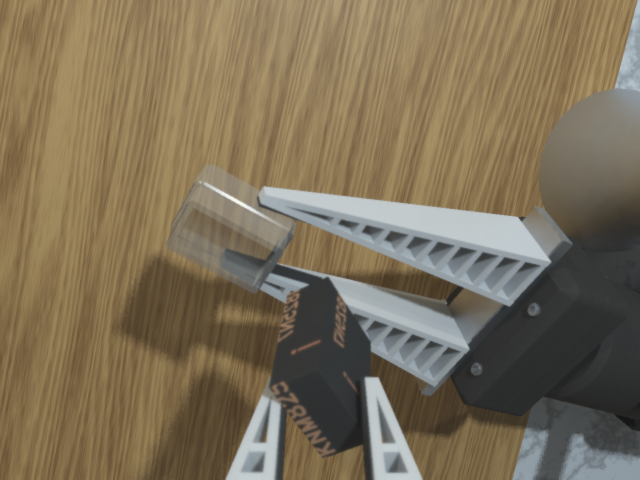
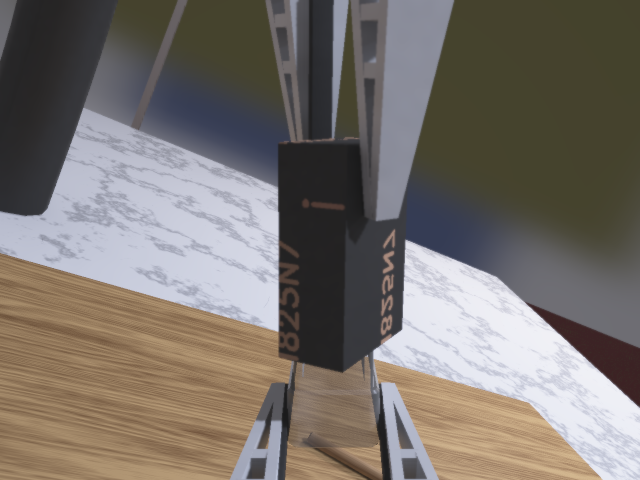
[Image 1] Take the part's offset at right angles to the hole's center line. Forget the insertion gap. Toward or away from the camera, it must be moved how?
Toward the camera

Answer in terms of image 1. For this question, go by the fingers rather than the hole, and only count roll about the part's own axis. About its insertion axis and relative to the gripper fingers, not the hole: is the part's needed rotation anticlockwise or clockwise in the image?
clockwise

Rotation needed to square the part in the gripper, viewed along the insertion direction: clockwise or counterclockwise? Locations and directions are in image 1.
Clockwise

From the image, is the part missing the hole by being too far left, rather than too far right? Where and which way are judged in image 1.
No

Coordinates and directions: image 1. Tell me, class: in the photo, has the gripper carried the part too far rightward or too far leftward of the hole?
It has carried it too far rightward.

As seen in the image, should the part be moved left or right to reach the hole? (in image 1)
Left

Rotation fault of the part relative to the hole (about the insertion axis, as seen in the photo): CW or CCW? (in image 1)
CW
